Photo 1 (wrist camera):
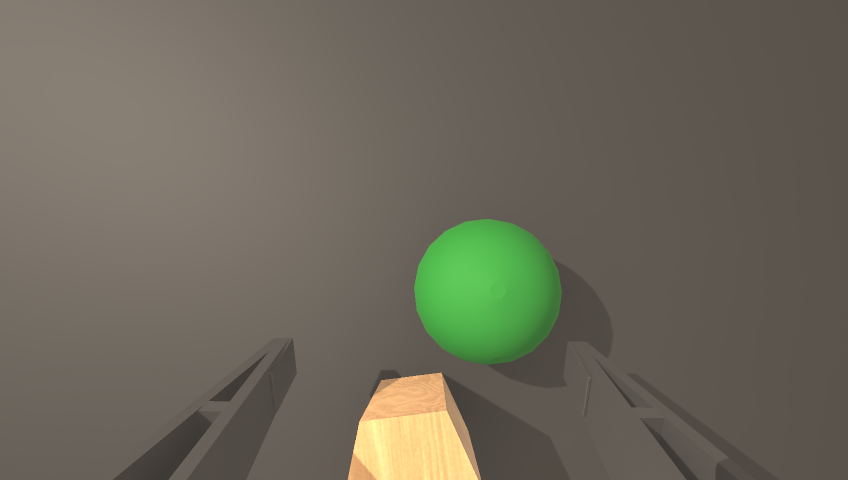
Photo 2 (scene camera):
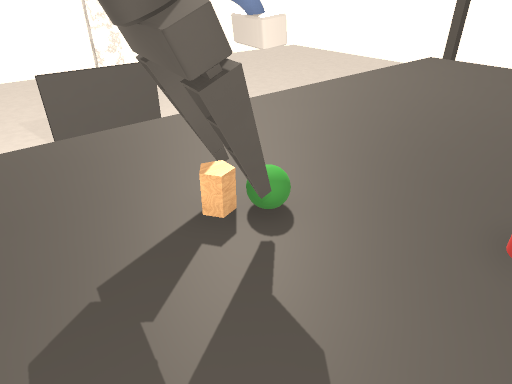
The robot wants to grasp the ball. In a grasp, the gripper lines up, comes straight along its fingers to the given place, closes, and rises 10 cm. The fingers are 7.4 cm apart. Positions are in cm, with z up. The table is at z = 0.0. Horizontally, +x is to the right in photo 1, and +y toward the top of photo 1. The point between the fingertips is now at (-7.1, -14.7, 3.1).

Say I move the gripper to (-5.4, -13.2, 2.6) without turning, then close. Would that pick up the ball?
Yes

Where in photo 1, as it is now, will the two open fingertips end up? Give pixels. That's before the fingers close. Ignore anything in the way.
(362, 299) and (619, 301)

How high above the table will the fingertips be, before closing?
2.6 cm

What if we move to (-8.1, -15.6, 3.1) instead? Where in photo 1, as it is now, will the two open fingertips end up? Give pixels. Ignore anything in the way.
(259, 389) and (531, 393)

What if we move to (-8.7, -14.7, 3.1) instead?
(240, 355) and (509, 359)

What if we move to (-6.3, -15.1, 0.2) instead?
(346, 353) and (562, 355)

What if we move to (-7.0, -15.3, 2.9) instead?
(302, 377) and (569, 380)
